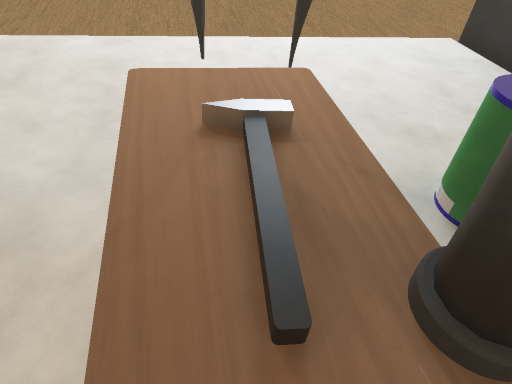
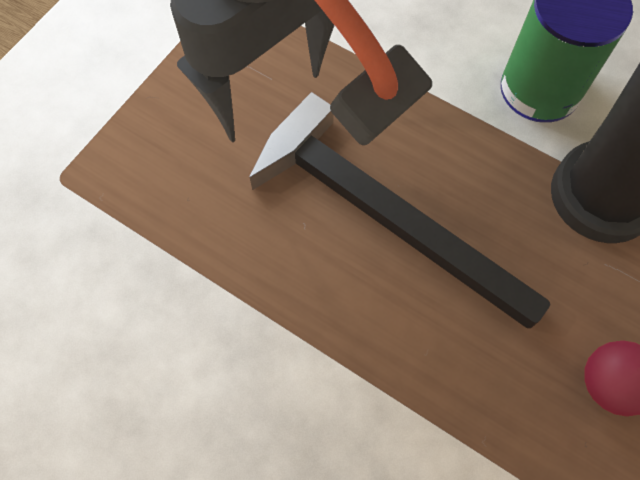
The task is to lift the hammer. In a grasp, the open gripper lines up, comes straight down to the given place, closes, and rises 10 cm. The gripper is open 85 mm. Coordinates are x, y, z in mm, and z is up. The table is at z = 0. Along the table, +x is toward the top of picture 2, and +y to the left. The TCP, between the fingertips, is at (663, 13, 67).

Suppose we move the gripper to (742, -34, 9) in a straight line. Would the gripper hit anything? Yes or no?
No
